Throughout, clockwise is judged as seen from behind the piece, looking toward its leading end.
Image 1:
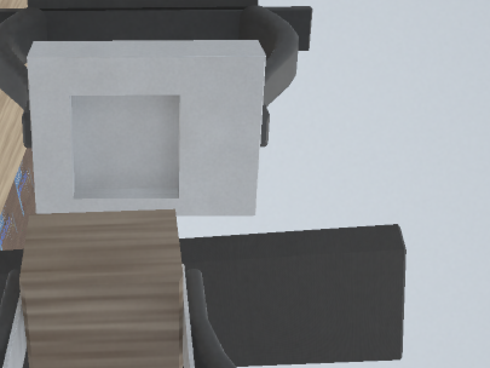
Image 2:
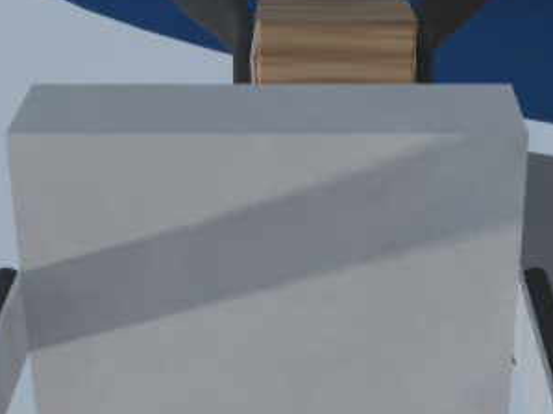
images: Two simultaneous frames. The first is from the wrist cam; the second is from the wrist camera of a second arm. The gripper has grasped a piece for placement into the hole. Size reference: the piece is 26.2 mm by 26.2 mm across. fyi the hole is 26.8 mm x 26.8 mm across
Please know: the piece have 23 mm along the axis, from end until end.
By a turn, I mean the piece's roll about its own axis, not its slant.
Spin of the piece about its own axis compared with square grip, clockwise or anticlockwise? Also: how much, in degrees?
1° anticlockwise
